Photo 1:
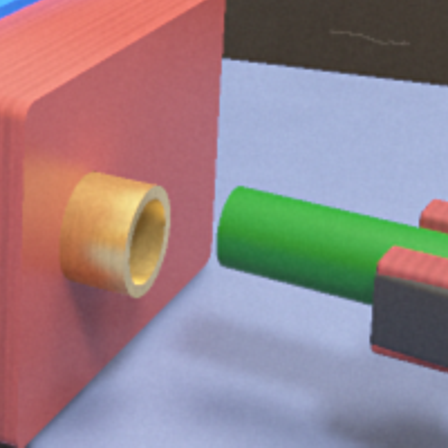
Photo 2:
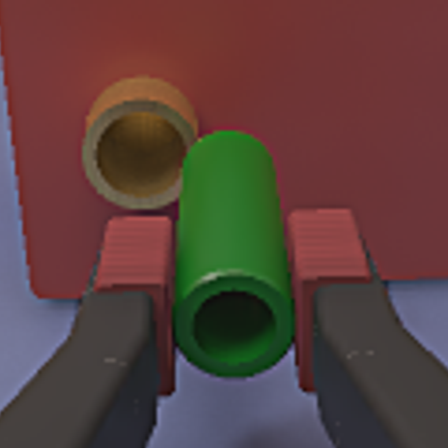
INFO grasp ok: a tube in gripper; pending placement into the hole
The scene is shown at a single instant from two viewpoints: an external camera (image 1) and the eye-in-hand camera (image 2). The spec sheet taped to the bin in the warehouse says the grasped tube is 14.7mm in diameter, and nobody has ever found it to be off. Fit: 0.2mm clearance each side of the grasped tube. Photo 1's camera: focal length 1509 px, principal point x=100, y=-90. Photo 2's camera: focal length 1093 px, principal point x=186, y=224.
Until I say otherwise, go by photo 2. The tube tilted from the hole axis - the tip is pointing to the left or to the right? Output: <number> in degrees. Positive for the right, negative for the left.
2
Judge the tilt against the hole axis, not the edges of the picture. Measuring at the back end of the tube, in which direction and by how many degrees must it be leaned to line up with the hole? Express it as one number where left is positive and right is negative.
-2°
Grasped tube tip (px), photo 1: x=232, y=226
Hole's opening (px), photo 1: x=147, y=241
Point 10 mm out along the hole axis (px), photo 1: x=201, y=254
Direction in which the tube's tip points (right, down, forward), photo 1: [-0.88, -0.13, 0.46]
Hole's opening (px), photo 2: x=141, y=155
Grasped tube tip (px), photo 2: x=228, y=175
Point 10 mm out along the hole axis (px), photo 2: x=140, y=178
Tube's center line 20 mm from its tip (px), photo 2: x=230, y=228
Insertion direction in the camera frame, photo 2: [-0.02, -0.41, 0.91]
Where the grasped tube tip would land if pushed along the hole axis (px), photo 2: x=224, y=151
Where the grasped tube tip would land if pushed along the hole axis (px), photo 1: x=179, y=214
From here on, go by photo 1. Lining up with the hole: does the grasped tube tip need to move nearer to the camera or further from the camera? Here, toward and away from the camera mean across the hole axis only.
Nearer
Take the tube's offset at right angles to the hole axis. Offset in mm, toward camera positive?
-12.5 mm
